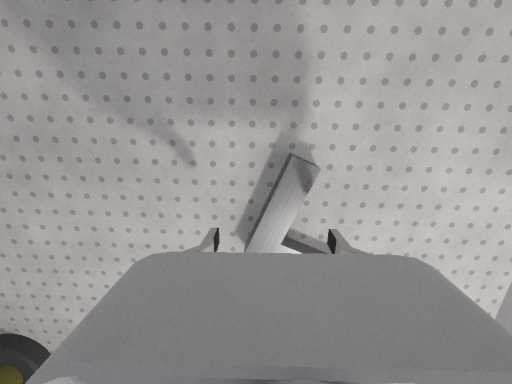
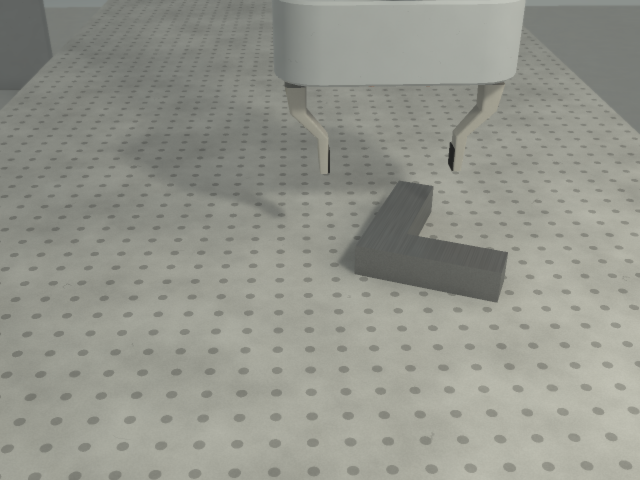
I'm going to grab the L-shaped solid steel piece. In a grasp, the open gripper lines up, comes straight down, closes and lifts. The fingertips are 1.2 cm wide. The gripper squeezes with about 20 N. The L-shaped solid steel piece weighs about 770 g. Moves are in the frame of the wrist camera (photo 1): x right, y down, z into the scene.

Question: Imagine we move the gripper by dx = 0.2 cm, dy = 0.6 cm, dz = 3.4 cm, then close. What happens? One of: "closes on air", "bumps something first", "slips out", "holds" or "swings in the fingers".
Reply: closes on air

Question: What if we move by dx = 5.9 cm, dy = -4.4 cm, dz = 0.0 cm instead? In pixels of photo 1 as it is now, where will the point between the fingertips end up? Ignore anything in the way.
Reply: [352, 177]

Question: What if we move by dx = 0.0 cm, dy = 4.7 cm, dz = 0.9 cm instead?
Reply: [272, 292]
